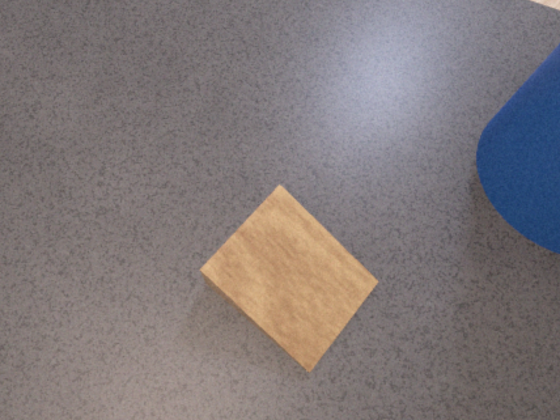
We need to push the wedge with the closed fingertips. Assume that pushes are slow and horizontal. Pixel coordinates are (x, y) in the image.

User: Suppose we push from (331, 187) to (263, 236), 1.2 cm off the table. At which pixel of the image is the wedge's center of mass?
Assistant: (279, 268)

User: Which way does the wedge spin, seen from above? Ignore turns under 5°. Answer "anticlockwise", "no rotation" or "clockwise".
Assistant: anticlockwise
